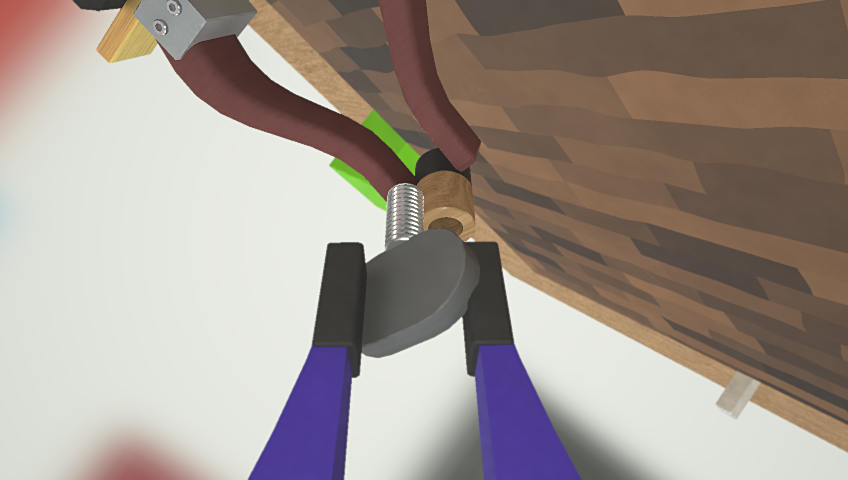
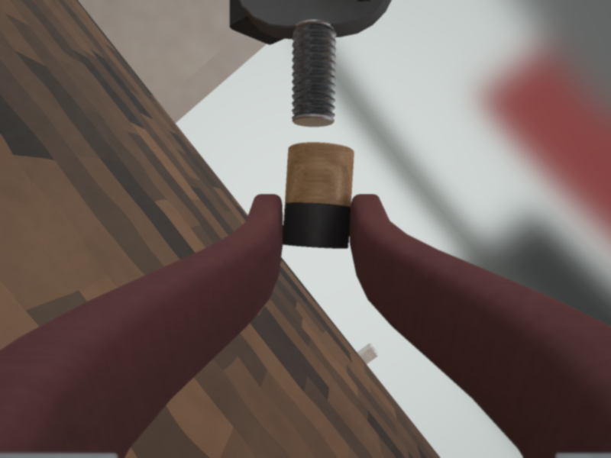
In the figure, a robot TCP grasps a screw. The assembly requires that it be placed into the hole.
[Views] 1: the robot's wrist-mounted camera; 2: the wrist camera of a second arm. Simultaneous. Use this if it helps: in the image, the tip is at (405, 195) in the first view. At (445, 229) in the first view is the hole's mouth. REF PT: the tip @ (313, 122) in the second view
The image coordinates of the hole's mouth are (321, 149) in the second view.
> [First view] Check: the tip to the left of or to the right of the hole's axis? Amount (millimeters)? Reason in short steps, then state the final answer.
Tip at (405, 195), hole at (445, 229)
Gap along the axis ≈ 1.8 mm
Pushed straight in, it lands at (405, 191)
Its miss has a component of 39.4 px to the left
Scale that way ≈ 3.5 px/mm
Offset = 39.4 / 3.5 = 11.3 mm
Final answer: 11.3 mm left

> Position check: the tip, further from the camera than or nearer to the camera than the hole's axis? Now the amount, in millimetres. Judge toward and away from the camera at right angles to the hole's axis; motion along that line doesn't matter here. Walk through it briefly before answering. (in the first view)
The first view: tip at (405, 195), hole at (445, 229)
The second view: tip at (313, 122), hole at (321, 149)
Let g be the gap along the axis, d the offset away from the first view's camera, and s the offset to the right in the first view
s ≈ -11.3 mm
In the first view it looks -9.5 mm out along the axis: 0.76 g + 0.65 d + 0.03 s = -9.5
In the second view it looks 5.8 mm out along the axis: 0.98 g - 0.16 d - 0.14 s = 5.8
Solving: g = 1.7 mm, d = -16.1 mm
Final answer: 16.1 mm nearer

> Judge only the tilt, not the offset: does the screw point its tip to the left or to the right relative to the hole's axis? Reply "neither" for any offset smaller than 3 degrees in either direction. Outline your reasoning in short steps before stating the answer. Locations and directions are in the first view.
Tip at (405, 195)
30 mm back along its center line: (404, 282)
If it were straight, that would be at (403, 287)
The difference has a component of 1.3 px to the right
At about 4.32 px/mm, that's 1.3 / 4.32 = 0.3 mm
Its back end leans asin(0.3 / 30) = 1° that way, so its tip points to the left
Final answer: neither

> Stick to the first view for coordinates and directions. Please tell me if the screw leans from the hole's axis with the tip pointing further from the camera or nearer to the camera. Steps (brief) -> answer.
If it were straight, the screw would be seen about 45° from end-on
It's seen about 42° from end-on
Its back end leans 45 - 42 = 3° nearer to the camera, so its tip points further from the camera
Final answer: further

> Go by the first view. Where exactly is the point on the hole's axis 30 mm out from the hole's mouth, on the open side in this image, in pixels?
(449, 316)

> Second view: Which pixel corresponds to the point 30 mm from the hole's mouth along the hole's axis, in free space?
(328, 40)

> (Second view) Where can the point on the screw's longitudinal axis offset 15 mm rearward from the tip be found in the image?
(314, 54)

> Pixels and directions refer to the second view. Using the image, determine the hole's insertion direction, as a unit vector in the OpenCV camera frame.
[-0.06, 1.00, 0.00]

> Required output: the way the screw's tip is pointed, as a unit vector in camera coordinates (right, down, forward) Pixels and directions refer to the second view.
[-0.01, 1.00, 0.05]

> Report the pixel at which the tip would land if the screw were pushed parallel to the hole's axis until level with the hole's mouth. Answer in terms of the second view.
(312, 130)
